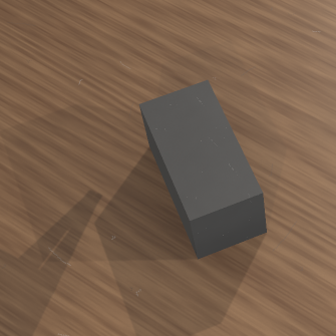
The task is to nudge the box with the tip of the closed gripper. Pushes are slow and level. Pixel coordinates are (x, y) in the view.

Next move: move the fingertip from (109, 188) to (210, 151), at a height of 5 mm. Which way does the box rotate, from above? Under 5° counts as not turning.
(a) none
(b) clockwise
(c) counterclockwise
b

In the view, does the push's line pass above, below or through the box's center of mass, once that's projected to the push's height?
Above it

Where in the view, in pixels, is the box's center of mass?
(202, 168)
